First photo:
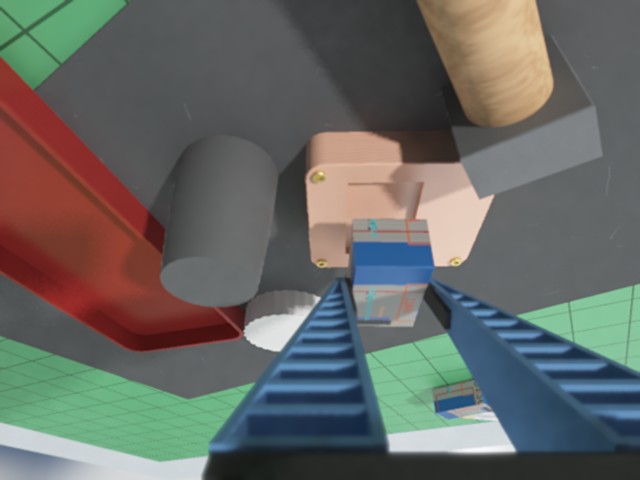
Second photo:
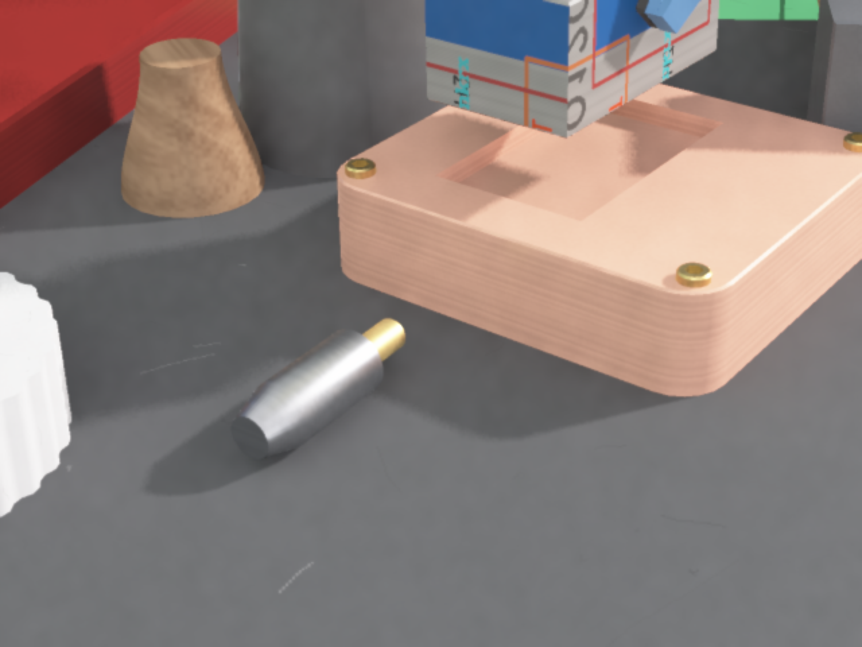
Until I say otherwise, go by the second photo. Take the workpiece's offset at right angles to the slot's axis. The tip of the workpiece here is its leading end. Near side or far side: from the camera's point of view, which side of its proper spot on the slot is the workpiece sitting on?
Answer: Near side
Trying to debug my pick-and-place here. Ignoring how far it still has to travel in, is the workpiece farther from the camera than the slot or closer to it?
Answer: Closer
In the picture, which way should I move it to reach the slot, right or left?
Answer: right
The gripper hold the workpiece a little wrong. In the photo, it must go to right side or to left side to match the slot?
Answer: Right side
